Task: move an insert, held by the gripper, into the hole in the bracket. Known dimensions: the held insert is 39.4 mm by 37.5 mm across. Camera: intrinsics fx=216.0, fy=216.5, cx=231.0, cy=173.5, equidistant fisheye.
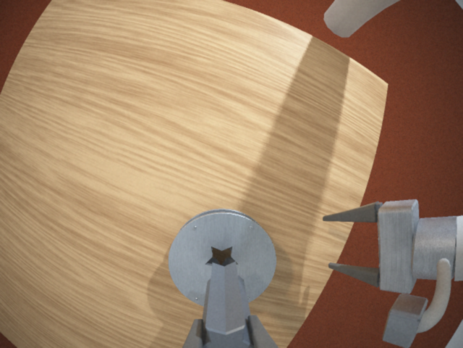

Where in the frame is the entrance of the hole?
(221, 259)

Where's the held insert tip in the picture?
(225, 275)

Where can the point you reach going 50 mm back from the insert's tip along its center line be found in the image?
(225, 300)

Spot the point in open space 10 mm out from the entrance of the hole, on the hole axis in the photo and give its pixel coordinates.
(222, 263)

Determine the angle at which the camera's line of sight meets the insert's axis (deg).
27 deg

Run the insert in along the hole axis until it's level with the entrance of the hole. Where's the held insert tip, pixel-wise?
(224, 265)

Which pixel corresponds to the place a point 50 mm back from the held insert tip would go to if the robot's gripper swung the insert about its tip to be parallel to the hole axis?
(227, 300)

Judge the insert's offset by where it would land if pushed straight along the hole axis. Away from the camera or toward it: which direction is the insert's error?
Away from the camera.

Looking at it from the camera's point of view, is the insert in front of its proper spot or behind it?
behind

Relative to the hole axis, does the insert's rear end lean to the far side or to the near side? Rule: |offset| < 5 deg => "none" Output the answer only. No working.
none

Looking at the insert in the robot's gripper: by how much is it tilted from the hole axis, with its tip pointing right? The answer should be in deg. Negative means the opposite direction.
2

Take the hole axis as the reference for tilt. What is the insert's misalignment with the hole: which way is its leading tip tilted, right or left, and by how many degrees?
Right, 2 degrees

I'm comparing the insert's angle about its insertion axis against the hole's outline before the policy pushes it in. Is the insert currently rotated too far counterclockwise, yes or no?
Yes.

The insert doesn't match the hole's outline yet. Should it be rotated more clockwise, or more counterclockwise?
It should be rotated more clockwise.
